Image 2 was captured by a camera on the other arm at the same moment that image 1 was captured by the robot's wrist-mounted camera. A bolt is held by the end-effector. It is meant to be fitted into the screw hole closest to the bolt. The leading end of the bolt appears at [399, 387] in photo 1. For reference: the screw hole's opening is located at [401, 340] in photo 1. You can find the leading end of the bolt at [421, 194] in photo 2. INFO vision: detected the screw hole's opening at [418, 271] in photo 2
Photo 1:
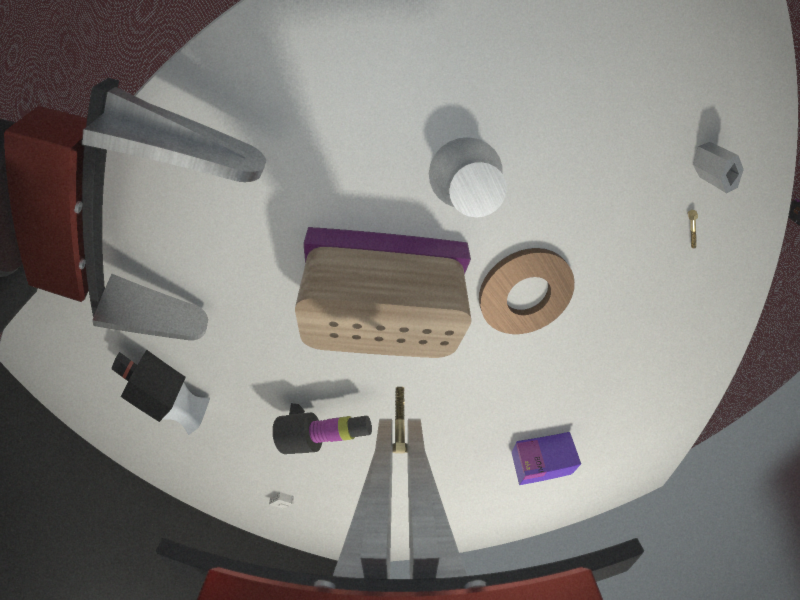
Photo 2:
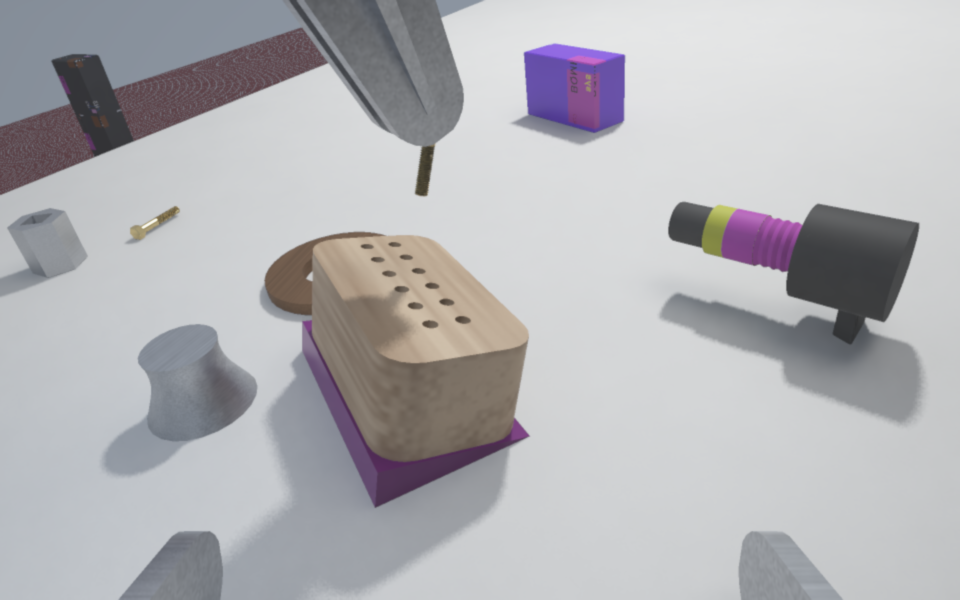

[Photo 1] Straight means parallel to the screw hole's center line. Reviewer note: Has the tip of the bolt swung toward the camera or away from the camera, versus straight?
The tip has swung 4° toward the camera.
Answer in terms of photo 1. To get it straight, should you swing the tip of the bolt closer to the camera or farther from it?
farther
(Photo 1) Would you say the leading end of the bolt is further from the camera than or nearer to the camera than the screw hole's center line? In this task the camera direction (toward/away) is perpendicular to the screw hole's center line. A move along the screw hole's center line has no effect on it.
Nearer
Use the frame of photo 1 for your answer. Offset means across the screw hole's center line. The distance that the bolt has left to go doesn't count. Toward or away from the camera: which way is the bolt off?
Toward the camera
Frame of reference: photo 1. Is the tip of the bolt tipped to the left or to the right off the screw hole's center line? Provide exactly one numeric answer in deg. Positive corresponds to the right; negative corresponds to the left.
0
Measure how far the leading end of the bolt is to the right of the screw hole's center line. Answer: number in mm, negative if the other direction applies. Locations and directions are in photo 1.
-0.5
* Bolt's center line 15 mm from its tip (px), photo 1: [399, 422]
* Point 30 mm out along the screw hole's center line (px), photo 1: [401, 402]
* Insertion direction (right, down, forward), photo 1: [0.00, -0.79, 0.61]
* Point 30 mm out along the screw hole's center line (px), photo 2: [427, 173]
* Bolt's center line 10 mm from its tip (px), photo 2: [426, 159]
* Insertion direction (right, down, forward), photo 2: [-0.12, 0.89, 0.44]
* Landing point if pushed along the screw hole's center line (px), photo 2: [414, 272]
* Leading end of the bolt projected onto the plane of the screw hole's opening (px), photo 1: [399, 338]
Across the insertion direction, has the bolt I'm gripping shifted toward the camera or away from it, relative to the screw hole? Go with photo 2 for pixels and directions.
It has shifted toward the camera.
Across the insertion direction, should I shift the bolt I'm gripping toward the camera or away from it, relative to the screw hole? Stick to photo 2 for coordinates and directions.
I should shift it away from the camera.
